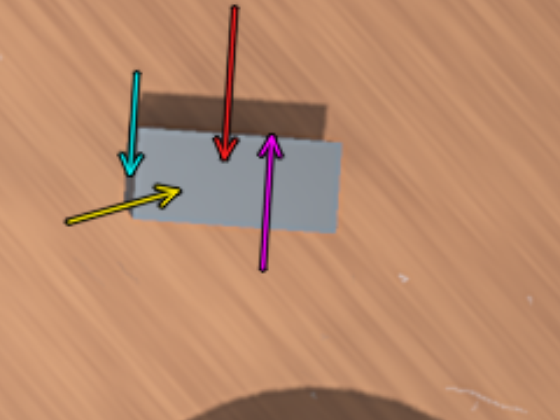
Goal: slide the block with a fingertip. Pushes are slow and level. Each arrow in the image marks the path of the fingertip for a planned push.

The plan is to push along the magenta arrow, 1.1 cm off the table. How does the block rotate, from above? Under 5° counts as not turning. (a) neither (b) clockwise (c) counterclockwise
c
